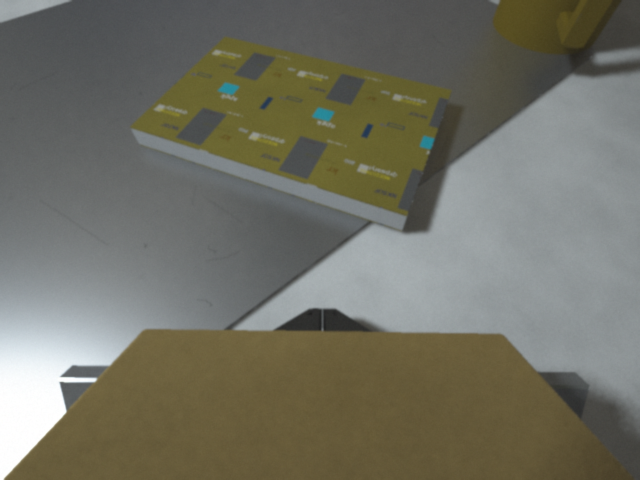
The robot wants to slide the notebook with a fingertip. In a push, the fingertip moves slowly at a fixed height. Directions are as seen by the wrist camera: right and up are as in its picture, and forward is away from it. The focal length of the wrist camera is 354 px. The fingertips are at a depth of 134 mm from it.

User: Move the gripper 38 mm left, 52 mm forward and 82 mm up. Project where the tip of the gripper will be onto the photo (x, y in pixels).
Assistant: (249, 141)

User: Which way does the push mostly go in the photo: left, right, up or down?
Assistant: up

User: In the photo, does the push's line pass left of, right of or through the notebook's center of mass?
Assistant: Left of it

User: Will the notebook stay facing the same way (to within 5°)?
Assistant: No

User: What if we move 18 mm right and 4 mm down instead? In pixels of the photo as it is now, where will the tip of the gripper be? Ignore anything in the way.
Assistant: (369, 328)

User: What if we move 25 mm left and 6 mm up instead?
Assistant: (255, 303)
